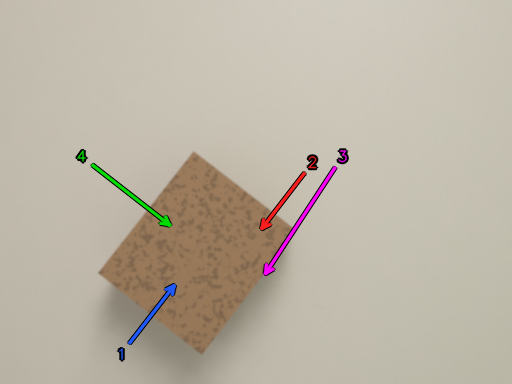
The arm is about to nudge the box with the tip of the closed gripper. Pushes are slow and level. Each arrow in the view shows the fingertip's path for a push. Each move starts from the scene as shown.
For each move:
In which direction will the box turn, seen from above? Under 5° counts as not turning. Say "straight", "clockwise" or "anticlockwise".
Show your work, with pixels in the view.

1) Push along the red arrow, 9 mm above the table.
Center of mass: (201, 250)
Path: (304, 173) to (261, 228)
Looking along the push, its line passes 16 mm left of the center of mass.
Pushing on the left turns it clockwise.
Answer: clockwise

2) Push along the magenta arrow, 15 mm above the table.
Center of mass: (201, 250)
Path: (334, 167) to (265, 273)
Looking along the push, its line passes 31 mm left of the center of mass.
Pushing on the left turns it clockwise.
Answer: clockwise
